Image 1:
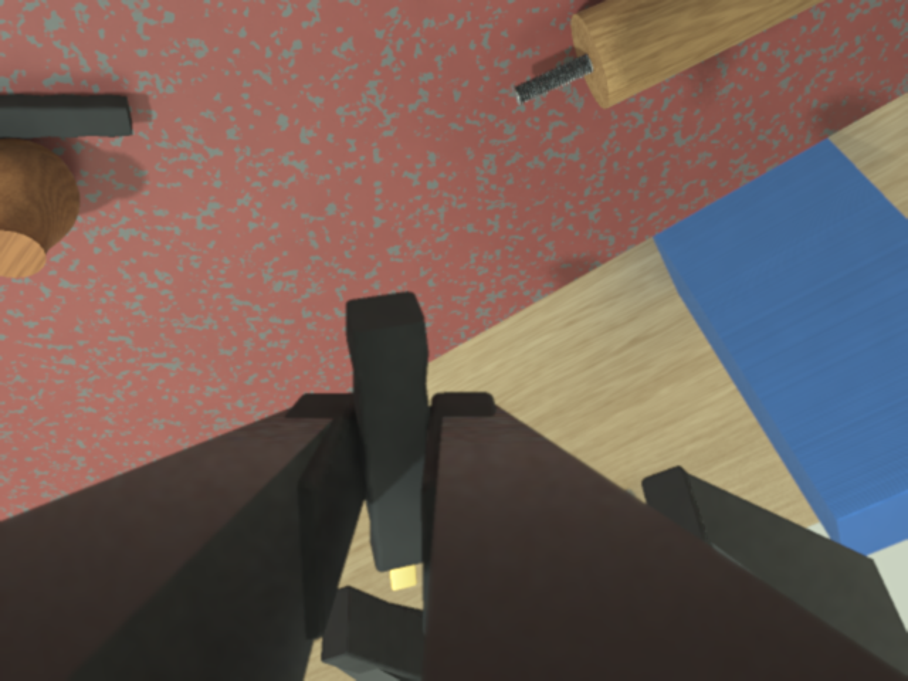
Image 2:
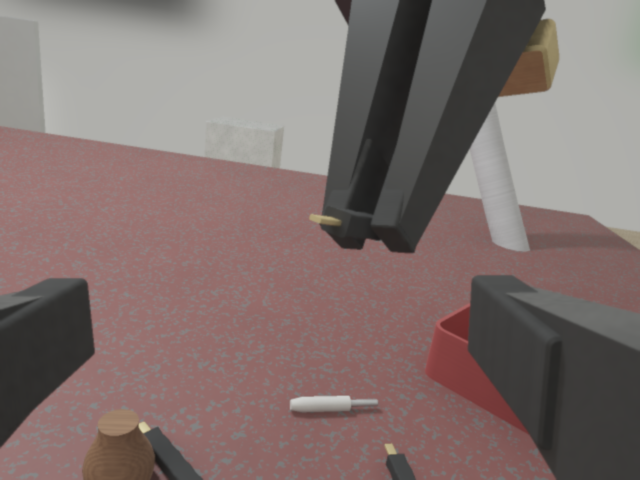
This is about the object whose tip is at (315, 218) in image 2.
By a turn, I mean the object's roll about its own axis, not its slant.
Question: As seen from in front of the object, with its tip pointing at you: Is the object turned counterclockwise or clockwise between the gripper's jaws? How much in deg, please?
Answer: 15 degrees clockwise

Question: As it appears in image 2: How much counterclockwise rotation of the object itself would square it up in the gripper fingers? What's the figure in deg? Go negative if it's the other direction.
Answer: 15
